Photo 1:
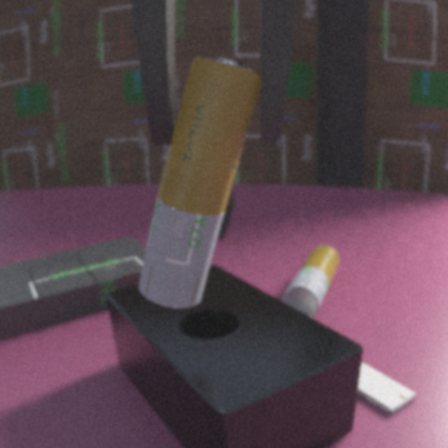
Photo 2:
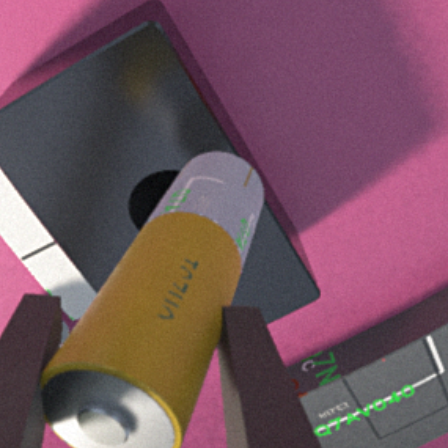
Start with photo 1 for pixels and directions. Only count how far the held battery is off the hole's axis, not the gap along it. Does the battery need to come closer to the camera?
No.

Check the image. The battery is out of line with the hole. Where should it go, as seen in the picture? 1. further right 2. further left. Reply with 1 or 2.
1

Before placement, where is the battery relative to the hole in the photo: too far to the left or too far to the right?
It's too far to the left.

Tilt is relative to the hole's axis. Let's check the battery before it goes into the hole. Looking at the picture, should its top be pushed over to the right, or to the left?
Left

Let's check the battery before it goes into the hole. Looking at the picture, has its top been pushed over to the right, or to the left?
Right
